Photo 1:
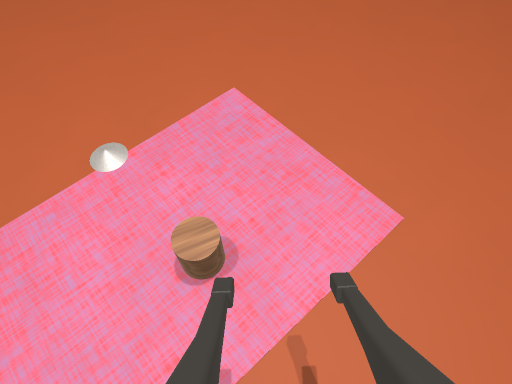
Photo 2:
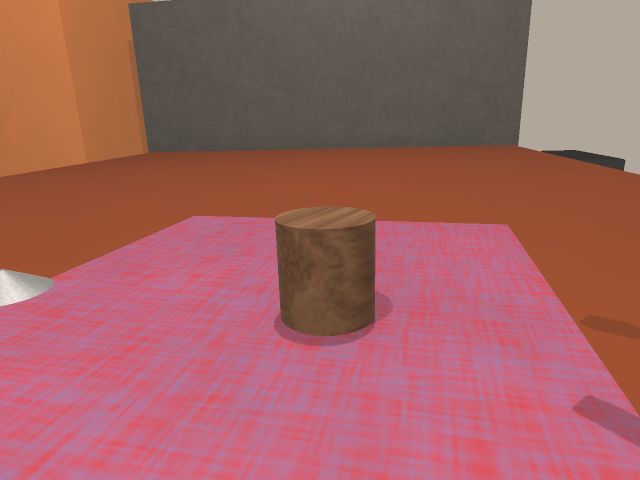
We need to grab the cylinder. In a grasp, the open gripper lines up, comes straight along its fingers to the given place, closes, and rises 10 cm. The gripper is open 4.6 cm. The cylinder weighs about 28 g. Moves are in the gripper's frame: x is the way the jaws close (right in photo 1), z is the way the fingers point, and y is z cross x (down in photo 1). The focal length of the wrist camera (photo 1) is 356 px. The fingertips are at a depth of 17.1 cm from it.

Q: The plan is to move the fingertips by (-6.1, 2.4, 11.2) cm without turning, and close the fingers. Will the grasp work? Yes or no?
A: Yes
